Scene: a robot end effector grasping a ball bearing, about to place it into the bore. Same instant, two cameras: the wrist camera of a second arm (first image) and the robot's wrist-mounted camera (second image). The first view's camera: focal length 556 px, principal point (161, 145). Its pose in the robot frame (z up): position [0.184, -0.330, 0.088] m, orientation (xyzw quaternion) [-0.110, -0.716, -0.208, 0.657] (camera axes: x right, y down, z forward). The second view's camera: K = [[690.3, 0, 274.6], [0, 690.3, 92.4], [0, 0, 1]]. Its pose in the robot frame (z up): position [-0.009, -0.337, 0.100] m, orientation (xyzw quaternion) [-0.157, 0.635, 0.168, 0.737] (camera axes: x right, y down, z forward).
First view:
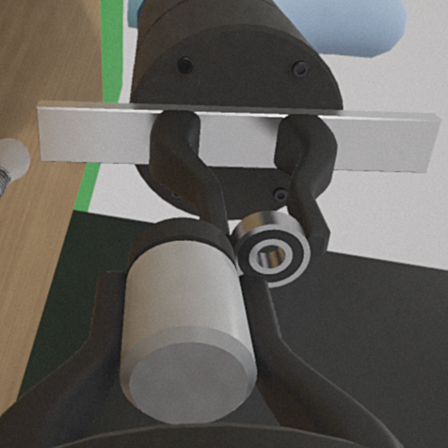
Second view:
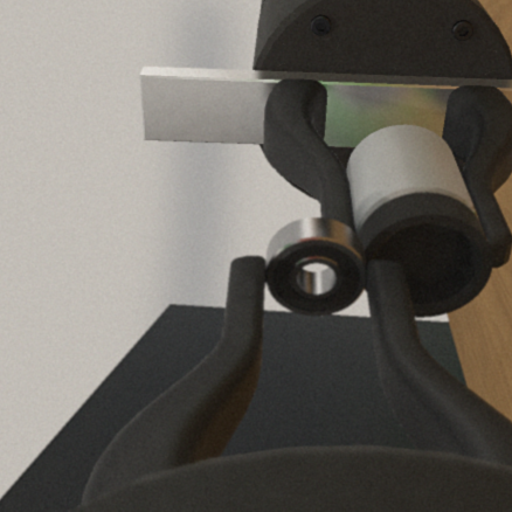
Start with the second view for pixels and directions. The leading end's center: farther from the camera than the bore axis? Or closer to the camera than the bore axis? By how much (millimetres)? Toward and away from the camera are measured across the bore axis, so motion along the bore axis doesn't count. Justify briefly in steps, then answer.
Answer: The second view: leading end at (315, 257), bore at (425, 268)
The first view: leading end at (270, 256), bore at (181, 261)
Let g be the gap along the axis, d the offset away from the second view's camera, and s the offset to the right in the second view
s ≈ -18.5 mm
In the second view it looks -5.7 mm out along the axis: 0.67 g + 0.74 d + 0.08 s = -5.7
In the first view it looks -0.1 mm out along the axis: 0.62 g - 0.74 d + 0.24 s = -0.1
Solving: g = 0.1 mm, d = -5.8 mm
=> 5.8 mm closer

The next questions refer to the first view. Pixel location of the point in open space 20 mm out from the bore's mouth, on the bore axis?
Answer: (177, 210)

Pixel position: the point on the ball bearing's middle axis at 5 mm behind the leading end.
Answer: (266, 242)

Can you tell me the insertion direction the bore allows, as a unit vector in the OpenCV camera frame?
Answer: [0.01, 0.45, -0.89]

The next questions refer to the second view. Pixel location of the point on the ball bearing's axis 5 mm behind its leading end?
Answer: (316, 277)

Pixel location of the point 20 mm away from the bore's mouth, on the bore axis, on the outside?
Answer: (449, 359)

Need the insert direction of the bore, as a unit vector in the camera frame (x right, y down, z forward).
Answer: [0.02, -0.45, 0.89]

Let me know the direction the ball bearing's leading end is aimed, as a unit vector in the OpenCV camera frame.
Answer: [0.02, -0.45, 0.89]

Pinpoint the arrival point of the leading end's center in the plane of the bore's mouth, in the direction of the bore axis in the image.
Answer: (315, 256)

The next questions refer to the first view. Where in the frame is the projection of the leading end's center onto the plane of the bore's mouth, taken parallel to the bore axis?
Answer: (270, 257)
